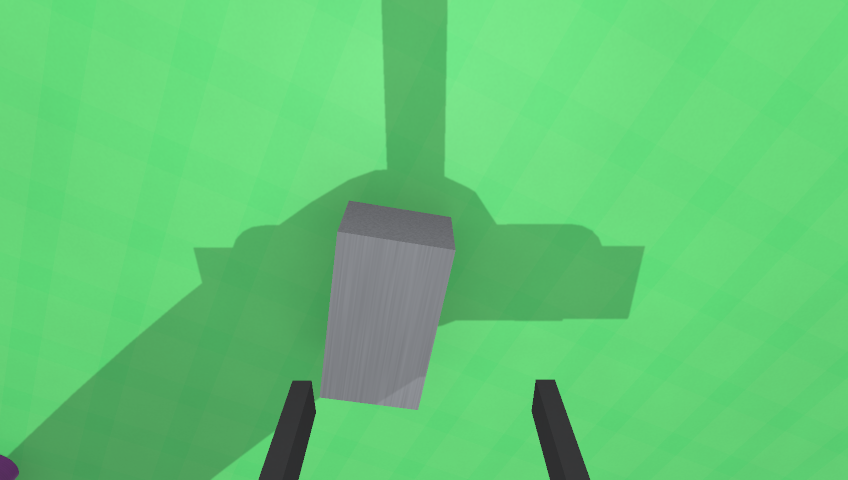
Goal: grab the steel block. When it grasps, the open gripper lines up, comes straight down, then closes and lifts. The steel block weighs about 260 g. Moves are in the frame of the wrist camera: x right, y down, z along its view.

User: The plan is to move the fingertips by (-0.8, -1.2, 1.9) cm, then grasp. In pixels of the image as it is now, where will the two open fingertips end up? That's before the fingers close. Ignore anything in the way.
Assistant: (302, 330) and (489, 329)

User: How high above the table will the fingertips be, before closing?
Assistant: 1.2 cm

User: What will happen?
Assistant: It's held firmly, and lifts cleanly.

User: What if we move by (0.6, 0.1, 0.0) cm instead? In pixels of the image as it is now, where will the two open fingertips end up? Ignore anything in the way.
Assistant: (338, 396) and (556, 395)

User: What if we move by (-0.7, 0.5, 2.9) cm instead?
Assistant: (314, 380) and (489, 379)

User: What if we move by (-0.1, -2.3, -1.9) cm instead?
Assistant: (288, 315) and (548, 313)

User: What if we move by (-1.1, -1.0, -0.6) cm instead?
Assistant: (261, 361) and (490, 360)

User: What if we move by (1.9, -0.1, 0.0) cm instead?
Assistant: (389, 391) and (606, 390)
